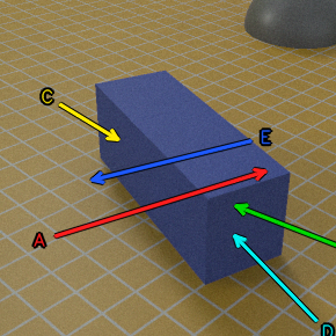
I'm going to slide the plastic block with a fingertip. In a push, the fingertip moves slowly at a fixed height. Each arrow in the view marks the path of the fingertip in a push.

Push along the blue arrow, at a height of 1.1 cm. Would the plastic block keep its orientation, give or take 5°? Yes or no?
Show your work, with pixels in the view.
The push goes from (250, 141) to (92, 179).
In the view, it goes mostly left.
The center of mass is at (182, 164). Projected to the push's height, it's at (182, 179).
The push's line passes above the center of mass.
Pushing left, above the center of mass, turns it counterclockwise.
Answer: No
